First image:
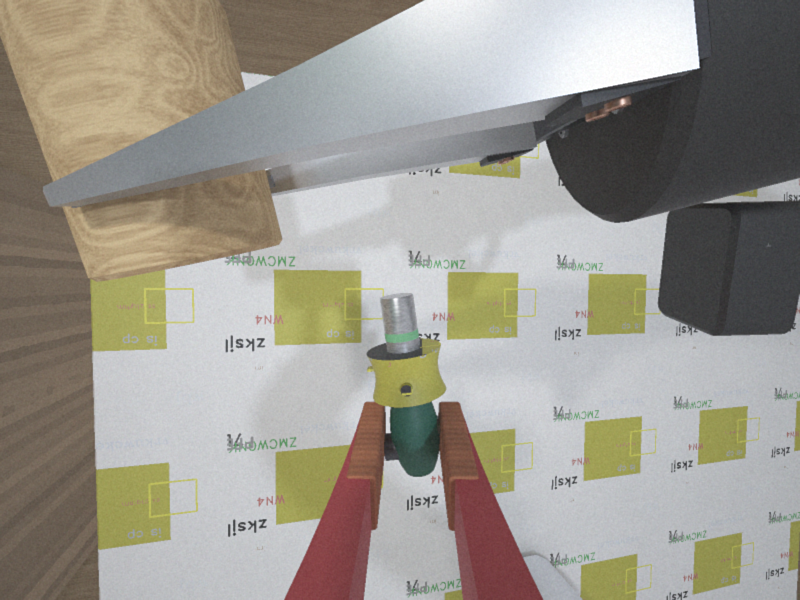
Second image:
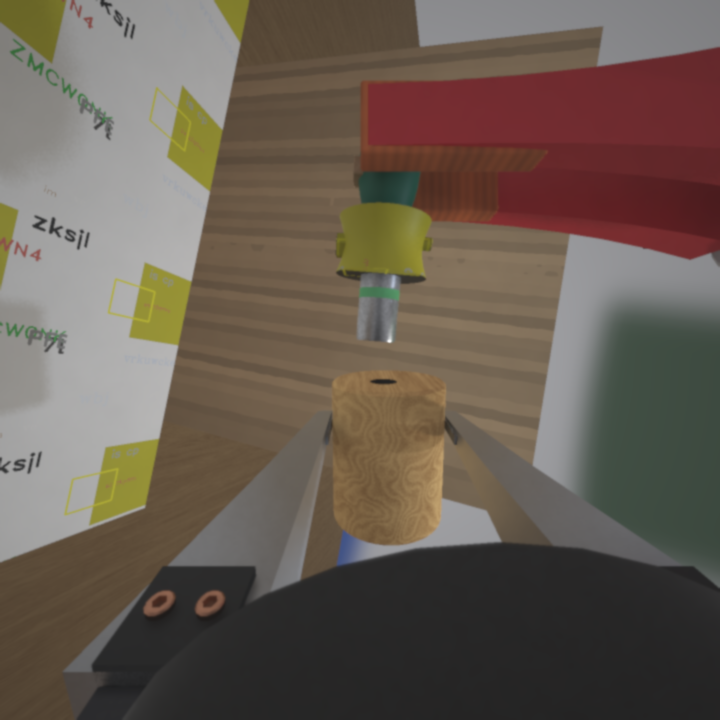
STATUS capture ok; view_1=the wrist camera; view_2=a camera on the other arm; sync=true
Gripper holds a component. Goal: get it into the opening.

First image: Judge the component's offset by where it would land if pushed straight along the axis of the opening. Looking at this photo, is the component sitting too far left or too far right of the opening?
It's sitting too far right.
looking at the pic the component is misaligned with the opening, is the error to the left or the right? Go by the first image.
to the right
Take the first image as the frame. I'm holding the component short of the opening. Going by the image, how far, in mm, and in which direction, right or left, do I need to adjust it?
53.7 mm, left
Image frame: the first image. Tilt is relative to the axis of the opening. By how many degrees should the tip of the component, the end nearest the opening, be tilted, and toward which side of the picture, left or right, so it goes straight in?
4° to the left
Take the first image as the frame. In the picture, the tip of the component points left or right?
right
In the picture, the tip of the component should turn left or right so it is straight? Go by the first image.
left
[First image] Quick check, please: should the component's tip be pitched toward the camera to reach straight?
Yes
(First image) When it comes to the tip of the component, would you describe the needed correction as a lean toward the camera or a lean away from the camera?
Toward
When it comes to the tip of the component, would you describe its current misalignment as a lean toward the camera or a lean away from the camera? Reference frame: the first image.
Away
